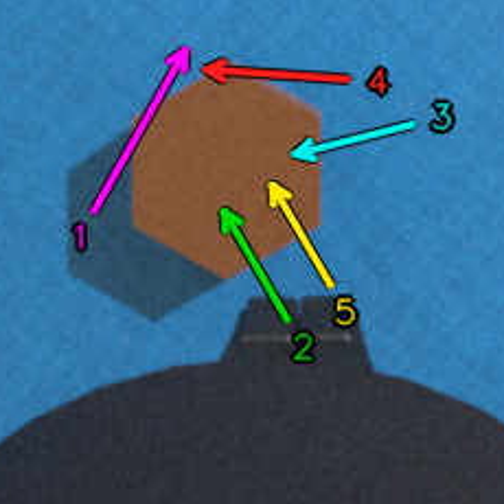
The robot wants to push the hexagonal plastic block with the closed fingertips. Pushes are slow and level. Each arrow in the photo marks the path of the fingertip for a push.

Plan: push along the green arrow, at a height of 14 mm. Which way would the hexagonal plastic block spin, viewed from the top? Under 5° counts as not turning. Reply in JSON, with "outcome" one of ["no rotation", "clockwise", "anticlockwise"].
{"outcome": "clockwise"}
